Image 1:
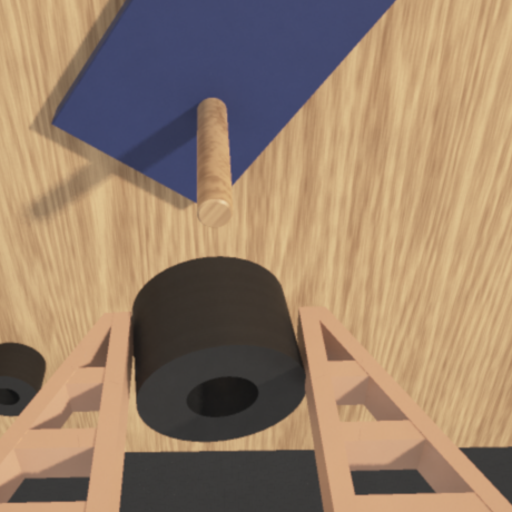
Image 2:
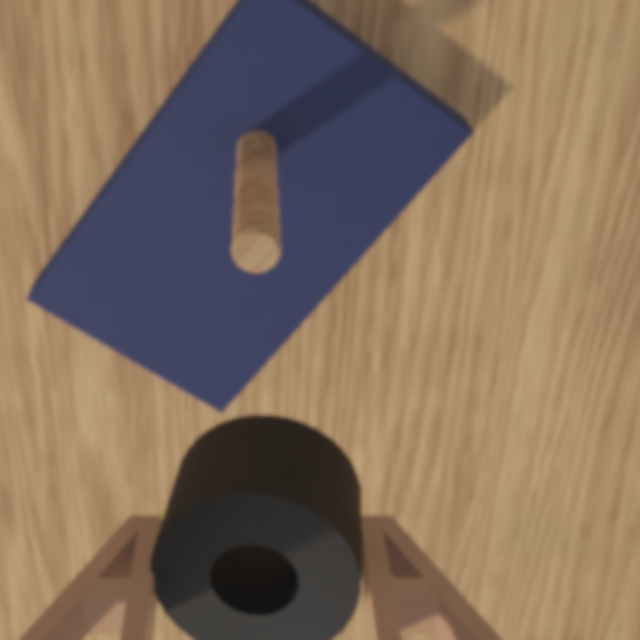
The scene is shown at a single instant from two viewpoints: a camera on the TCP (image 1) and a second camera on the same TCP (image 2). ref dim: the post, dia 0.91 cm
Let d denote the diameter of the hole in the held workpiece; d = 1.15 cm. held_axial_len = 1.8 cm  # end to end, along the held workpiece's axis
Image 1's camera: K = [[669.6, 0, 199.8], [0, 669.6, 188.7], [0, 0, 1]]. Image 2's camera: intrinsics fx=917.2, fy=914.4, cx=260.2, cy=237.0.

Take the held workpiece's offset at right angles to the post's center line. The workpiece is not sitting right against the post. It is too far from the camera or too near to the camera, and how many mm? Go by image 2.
Too far from the camera, by 15 mm.
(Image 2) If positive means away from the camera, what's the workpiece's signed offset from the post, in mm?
+15 mm
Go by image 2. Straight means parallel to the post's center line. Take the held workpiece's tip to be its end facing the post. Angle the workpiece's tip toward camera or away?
toward
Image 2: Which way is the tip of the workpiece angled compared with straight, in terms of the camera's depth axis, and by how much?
Away from the camera, 5°
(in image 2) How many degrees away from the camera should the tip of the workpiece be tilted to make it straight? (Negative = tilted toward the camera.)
-5°
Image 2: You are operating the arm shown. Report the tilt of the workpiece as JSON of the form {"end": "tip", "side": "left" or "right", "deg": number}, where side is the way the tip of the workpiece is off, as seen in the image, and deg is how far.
{"end": "tip", "side": "right", "deg": 6}
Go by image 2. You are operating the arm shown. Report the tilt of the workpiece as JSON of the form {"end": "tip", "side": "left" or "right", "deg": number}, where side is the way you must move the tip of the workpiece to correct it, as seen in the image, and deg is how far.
{"end": "tip", "side": "left", "deg": 6}
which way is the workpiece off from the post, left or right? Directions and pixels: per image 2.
right
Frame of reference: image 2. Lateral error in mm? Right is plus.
2 mm
